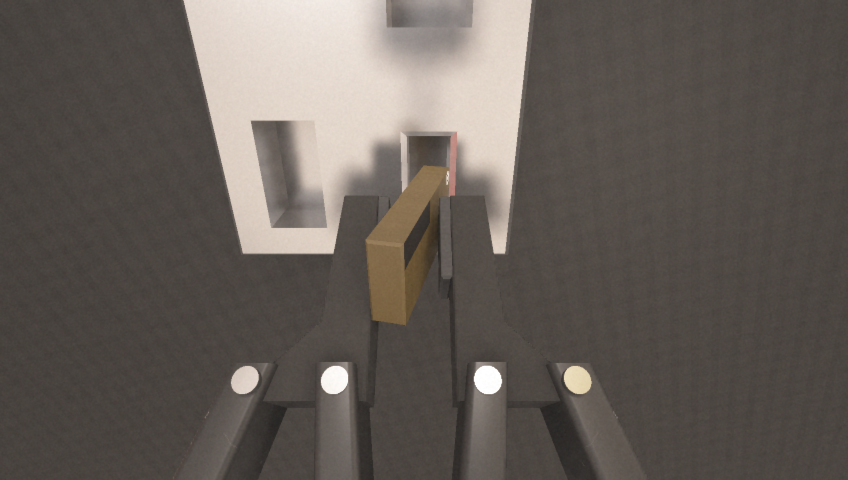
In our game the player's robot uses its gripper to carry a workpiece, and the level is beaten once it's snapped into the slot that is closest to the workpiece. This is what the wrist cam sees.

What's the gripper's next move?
Swing the workpiece's tail end 13° right, pivoting on its leading end. Move the workpiece 1.9 mm left and 3.3 mm to the near side. Then push it straight in.
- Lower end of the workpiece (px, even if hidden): [436, 196]
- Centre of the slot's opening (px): [428, 177]
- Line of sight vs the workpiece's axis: 24°
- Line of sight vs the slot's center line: 18°
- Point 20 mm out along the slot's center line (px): [429, 204]
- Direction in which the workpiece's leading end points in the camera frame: [0.23, -0.45, 0.86]
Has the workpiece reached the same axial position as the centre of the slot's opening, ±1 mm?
No
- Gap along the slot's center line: 6.9 mm
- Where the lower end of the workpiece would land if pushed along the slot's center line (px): [435, 188]
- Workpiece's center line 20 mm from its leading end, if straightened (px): [438, 228]
